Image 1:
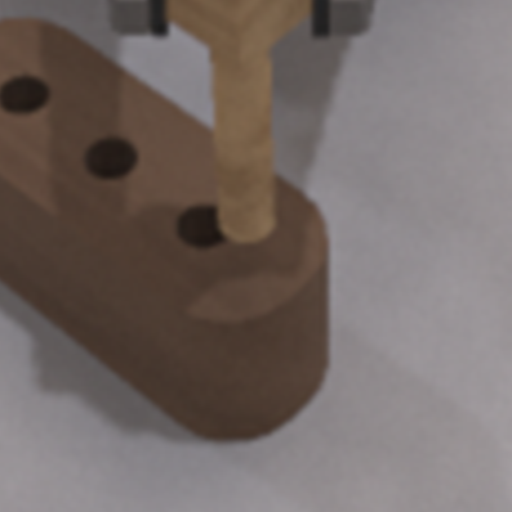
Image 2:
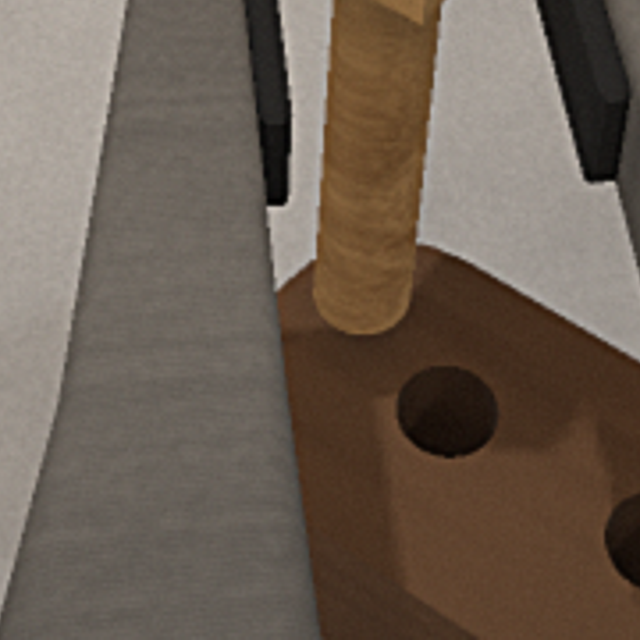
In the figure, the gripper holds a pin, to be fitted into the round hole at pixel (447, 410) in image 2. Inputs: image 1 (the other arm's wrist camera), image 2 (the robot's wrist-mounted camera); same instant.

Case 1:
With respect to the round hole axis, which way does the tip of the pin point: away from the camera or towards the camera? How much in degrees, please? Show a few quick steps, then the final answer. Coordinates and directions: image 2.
Tip at [362, 292]
20 mm back along its center line: [378, 104]
If it were straight, that would be at [377, 105]
The difference has a component of 0.2 px away from the camera
At about 11.42 px/mm, that's 0.2 / 11.42 = 0.0 mm
Its tail end leans asin(0.0 / 20) = 0° that way
Answer: 0°
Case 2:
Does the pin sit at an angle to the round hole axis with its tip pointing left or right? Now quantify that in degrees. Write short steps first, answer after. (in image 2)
Tip at [362, 292]
20 mm back along its center line: [378, 104]
If it were straight, that would be at [377, 105]
The difference has a component of 0.6 px right
At about 14.8 px/mm, that's 0.6 / 14.8 = 0.0 mm
Its tail end leans asin(0.0 / 20) = 0° that way
Answer: 0°
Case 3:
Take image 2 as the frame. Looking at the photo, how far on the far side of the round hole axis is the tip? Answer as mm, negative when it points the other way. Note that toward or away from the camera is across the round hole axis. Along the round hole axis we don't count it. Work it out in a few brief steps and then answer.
Image 2: tip at [362, 292], round hole at [447, 410]
Image 1: tip at [247, 220], round hole at [203, 225]
Let g be the gap along the axis, d the offset away from image 2's camera, and s the offset to the right in image 2
s ≈ -7.1 mm
In image 2 it looks 7.0 mm out along the axis: 0.56 g + 0.83 d + 0.03 s = 7.0
In image 1 it looks 0.3 mm out along the axis: 0.64 g - 0.73 d + 0.24 s = 0.3
Solving: g = 7.4 mm, d = 3.7 mm
Answer: 3.7
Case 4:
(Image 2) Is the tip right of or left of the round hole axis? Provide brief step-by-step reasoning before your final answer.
Tip at [362, 292], round hole at [447, 410]
Gap along the axis ≈ 7.5 mm
Pushed straight in, it lands at [356, 355]
Its miss has a component of 95.7 px left
Scale that way ≈ 13.49 px/mm
Offset = 95.7 / 13.49 = 7.1 mm
Answer: Left
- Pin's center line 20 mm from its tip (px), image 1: [242, 113]
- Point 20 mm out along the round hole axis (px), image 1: [197, 122]
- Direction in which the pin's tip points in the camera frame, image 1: [0.04, 0.72, 0.70]
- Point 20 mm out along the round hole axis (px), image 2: [469, 233]
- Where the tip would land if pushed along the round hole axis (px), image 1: [248, 257]
